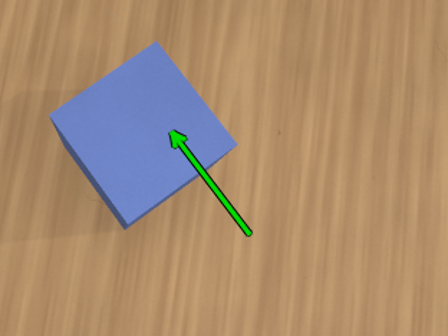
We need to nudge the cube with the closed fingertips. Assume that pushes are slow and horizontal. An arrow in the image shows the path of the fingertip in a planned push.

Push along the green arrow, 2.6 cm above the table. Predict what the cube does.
It slides, and turns counterclockwise by about 30° (seen from above).
